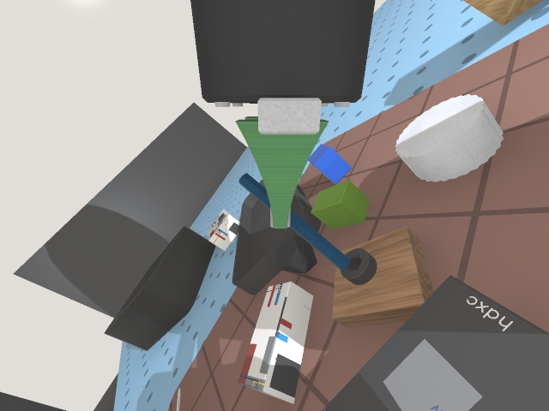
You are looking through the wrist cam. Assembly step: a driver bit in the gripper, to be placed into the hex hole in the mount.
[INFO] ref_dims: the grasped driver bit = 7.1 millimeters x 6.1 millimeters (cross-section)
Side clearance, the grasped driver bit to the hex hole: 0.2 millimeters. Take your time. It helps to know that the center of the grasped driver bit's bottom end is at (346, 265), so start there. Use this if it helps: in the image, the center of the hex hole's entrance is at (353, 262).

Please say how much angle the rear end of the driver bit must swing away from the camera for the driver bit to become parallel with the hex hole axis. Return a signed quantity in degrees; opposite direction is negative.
-28
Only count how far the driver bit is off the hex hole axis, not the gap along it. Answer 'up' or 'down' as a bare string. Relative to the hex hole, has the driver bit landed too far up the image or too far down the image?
down
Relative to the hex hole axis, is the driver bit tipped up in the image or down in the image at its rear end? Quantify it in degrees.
2° up
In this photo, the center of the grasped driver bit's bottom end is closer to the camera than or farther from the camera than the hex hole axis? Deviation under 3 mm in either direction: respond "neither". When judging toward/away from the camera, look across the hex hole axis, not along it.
neither
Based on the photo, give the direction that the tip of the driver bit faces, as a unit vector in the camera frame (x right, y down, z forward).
[0.75, 0.64, -0.17]
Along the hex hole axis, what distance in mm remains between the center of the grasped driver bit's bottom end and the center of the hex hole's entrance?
2.7 mm
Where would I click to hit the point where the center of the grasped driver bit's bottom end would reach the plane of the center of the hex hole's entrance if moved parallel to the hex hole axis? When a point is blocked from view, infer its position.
(350, 268)
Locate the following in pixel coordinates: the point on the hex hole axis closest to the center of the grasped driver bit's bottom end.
(349, 259)
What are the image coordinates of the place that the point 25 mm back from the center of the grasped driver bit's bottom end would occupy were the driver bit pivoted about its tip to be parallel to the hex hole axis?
(308, 236)
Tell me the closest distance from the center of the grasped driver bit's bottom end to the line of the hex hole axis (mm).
3.2
